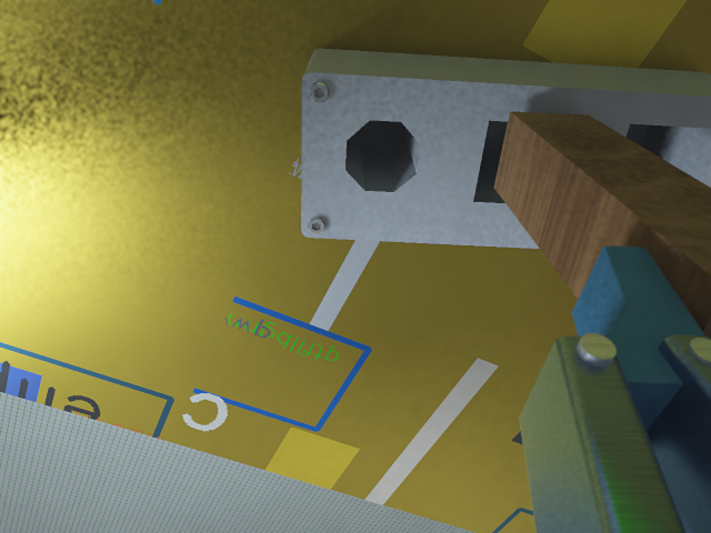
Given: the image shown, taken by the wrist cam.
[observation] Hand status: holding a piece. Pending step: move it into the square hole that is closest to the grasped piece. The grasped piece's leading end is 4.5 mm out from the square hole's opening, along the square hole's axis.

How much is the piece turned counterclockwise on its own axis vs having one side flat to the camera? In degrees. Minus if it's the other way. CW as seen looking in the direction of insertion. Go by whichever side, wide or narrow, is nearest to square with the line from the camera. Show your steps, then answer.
Across its tip, its midline runs from [530, 188] to [549, 113]
Square to the camera, that would run from [510, 181] to [569, 121]
So it's rolled about 35° counterclockwise
Answer: 35
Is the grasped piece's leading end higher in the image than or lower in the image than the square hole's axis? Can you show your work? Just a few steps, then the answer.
Tip at [539, 152], square hole at [522, 165]
Gap along the axis ≈ 4.5 mm
Pushed straight in, it lands at [535, 147]
Its miss has a component of 17.5 px up in the image
Scale that way ≈ 2.98 px/mm
Offset = 17.5 / 2.98 = 5.9 mm
Answer: higher
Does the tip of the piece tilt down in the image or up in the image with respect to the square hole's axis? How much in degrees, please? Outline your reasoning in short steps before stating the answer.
Tip at [539, 152]
50 mm back along its center line: [617, 222]
If it were straight, that would be at [606, 221]
The difference has a component of 1.1 px down in the image
At about 3.98 px/mm, that's 1.1 / 3.98 = 0.3 mm
Its rear end leans asin(0.3 / 50) = 0° that way
Answer: 0°
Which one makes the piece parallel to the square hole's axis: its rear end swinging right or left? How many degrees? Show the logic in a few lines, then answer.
Tip at [539, 152]
50 mm back along its center line: [617, 222]
If it were straight, that would be at [606, 221]
The difference has a component of 11.5 px right
At about 4.23 px/mm, that's 11.5 / 4.23 = 2.7 mm
Its rear end leans asin(2.7 / 50) = 3° that way, so its tip points left
Answer: left, 3°
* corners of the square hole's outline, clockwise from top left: [488, 120], [575, 125], [553, 205], [473, 201]
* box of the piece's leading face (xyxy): [493, 111, 588, 189]
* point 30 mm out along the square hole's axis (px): [552, 201]
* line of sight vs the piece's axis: 29°
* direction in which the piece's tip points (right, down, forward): [-0.06, -0.52, 0.85]
